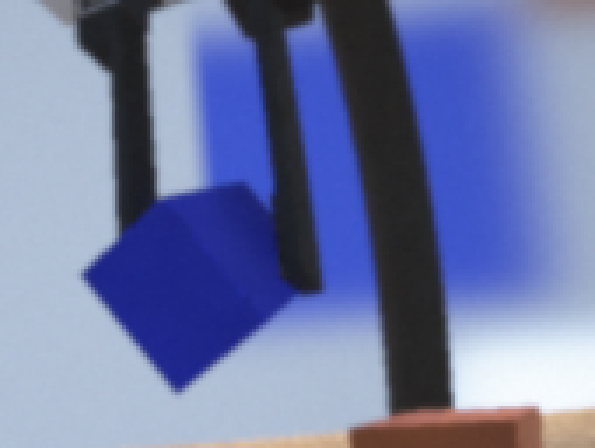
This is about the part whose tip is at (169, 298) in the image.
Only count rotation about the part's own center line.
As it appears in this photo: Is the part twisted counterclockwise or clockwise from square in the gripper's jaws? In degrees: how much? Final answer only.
26° counterclockwise
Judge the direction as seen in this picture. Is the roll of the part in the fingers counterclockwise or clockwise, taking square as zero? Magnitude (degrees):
26° counterclockwise
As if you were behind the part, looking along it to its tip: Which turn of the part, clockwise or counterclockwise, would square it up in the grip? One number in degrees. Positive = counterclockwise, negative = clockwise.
26
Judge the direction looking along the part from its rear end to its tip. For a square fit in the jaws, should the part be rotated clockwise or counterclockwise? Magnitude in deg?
26° counterclockwise
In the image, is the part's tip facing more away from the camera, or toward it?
Toward
